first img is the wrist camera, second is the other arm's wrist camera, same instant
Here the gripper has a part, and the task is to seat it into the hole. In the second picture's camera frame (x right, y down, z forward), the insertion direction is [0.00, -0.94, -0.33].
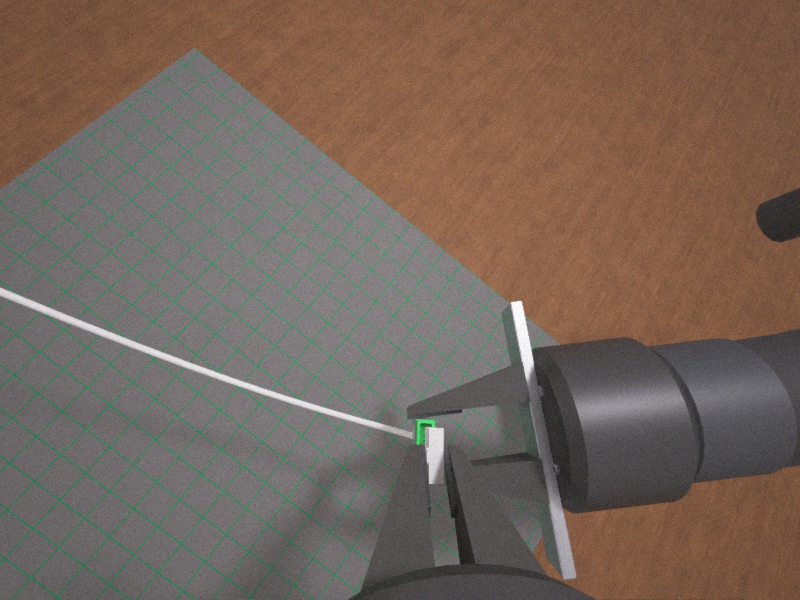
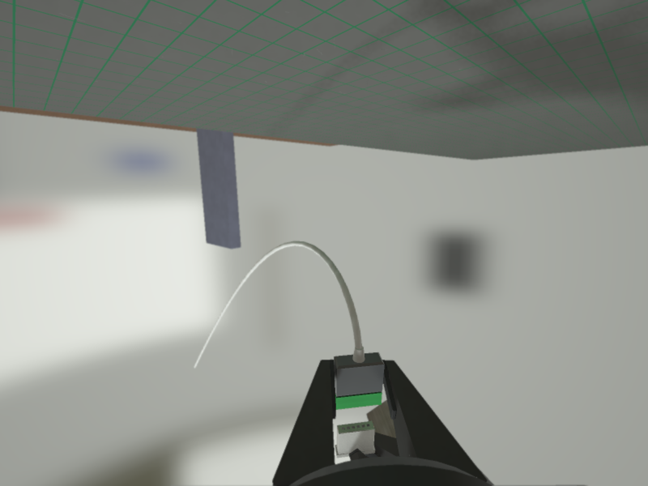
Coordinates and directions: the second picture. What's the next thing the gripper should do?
It's lined up and straight, so slide it straight in.

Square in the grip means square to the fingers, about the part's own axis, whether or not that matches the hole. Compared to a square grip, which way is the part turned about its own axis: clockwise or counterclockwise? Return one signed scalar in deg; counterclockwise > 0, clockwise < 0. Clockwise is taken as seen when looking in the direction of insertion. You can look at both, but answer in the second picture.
0

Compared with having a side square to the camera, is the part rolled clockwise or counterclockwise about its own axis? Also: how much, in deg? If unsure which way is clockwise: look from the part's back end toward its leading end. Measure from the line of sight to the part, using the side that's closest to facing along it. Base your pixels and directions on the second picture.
16° clockwise
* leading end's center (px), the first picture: [430, 450]
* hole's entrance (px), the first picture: [426, 444]
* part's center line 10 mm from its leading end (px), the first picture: [434, 453]
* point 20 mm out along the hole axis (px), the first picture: [432, 450]
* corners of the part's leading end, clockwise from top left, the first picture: [424, 427], [436, 427], [437, 473], [424, 473]
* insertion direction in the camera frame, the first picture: [-0.06, 0.24, 0.97]
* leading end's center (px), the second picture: [355, 426]
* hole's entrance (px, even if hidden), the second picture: [356, 400]
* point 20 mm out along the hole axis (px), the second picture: [355, 432]
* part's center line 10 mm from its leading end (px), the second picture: [355, 441]
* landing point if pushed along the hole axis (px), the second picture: [357, 400]
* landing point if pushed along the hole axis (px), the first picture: [425, 445]
